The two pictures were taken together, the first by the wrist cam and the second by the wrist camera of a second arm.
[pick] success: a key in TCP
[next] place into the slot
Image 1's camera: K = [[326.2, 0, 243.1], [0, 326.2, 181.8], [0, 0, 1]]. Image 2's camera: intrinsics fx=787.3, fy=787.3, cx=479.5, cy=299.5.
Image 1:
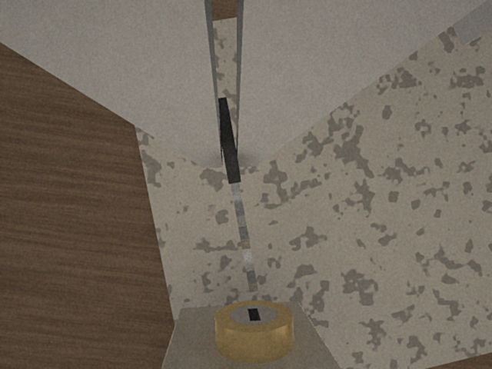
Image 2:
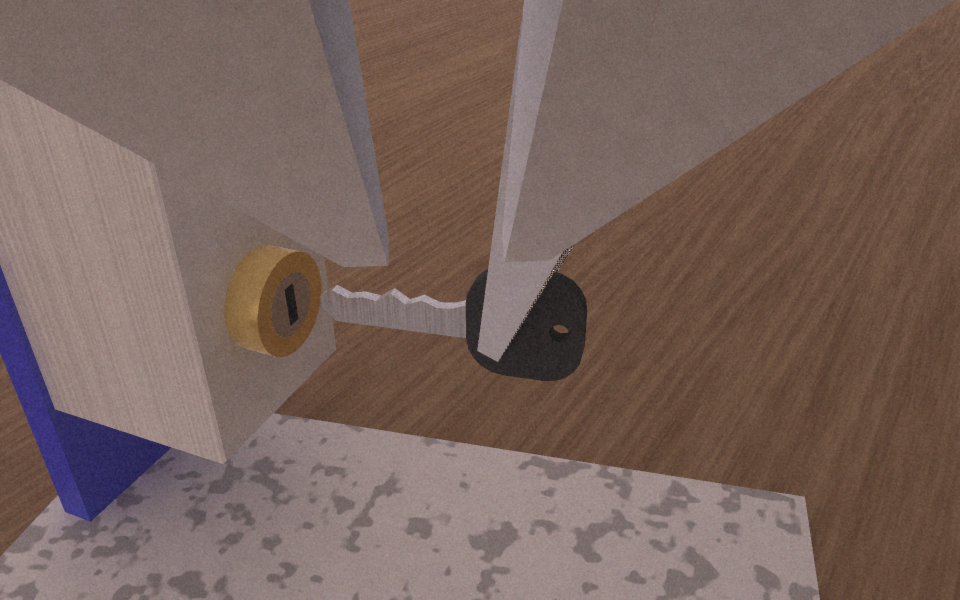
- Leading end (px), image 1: [253, 290]
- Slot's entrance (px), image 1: [253, 314]
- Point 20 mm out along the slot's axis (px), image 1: [251, 248]
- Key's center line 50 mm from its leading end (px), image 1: [223, 122]
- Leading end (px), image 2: [323, 298]
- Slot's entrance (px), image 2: [291, 304]
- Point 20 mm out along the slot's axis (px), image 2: [371, 323]
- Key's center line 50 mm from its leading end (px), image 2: [554, 328]
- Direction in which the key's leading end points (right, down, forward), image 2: [-0.97, -0.12, 0.22]
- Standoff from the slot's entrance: 8.5 mm
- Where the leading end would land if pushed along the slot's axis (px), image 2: [289, 291]
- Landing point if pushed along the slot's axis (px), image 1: [254, 319]

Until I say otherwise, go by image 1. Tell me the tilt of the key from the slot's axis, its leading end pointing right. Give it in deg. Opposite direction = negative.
8

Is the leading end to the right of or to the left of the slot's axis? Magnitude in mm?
Right, 0.2 mm

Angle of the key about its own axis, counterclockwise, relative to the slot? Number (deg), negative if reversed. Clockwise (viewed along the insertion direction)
-2

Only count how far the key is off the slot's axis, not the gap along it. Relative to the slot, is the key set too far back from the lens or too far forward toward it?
Too far forward toward the lens, 3.4 mm.

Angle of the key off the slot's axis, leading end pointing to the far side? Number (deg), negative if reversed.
1

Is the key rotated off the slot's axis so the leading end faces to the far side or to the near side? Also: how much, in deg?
Far side, 1°
